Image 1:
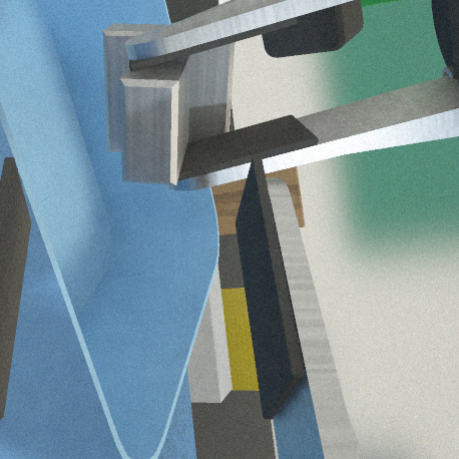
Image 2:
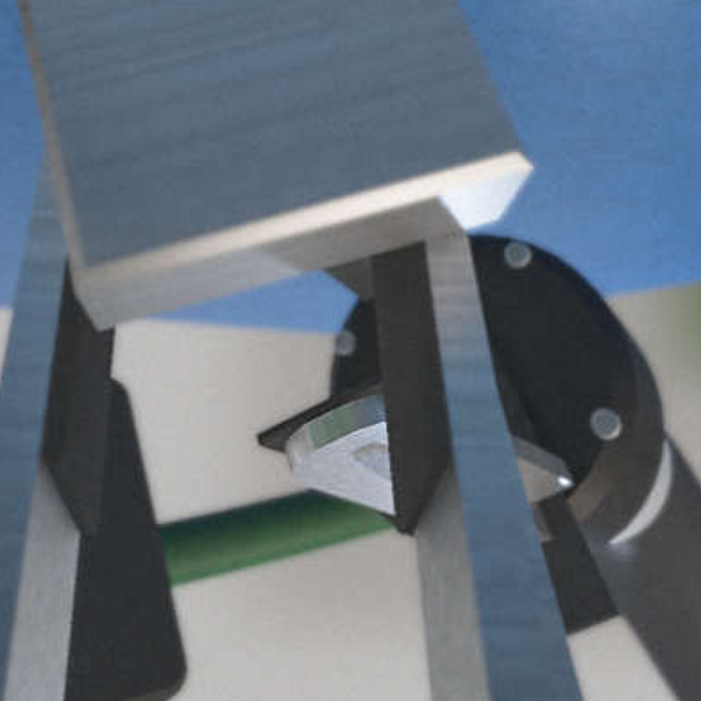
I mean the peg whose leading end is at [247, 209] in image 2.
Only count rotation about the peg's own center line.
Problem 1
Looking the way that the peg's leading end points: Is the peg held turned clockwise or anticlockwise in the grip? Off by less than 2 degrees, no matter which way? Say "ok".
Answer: Anticlockwise
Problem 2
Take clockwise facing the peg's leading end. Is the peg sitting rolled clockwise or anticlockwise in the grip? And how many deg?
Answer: Clockwise, 15.7 degrees
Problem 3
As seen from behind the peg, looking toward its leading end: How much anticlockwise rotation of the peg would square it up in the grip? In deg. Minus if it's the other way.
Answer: -15.7
